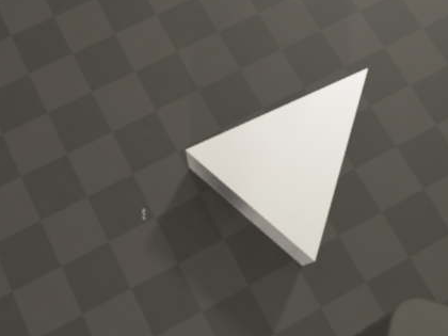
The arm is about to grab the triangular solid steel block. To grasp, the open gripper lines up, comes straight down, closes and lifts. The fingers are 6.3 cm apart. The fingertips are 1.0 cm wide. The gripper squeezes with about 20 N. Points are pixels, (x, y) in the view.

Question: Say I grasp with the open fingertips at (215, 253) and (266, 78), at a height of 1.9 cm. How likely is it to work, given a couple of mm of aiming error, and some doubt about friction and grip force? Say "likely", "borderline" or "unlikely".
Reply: borderline
